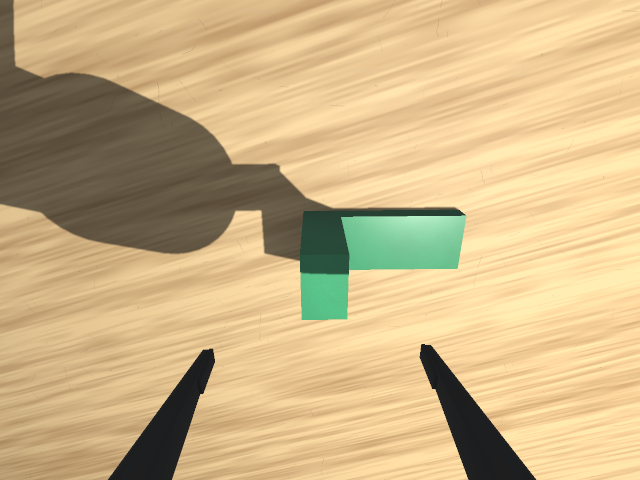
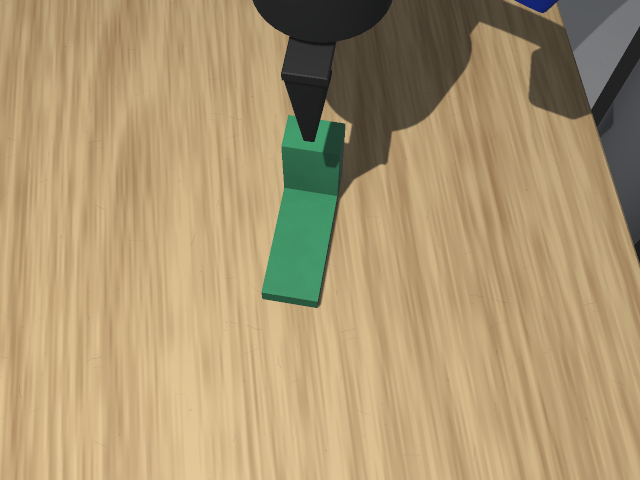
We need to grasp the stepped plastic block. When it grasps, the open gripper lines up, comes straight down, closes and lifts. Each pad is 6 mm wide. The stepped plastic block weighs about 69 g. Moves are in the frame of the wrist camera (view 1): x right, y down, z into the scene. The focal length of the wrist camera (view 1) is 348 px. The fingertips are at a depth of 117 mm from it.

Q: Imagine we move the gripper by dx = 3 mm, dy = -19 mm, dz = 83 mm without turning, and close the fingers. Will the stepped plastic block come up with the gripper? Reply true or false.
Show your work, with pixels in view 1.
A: Open fingertips: [264, 272] and [384, 270]
Their height above the table: 25 mm
Way in: clear.
The fingers overlap it by 38 mm from their tips.
Width at the pads: 21 mm
Once gripped, the pads press on it head-on.
Weight: about 69 g
Center of mass: [354, 251], 21 mm horizontally from the middle of where it's gripped
The pads can hold that.
Answer: true
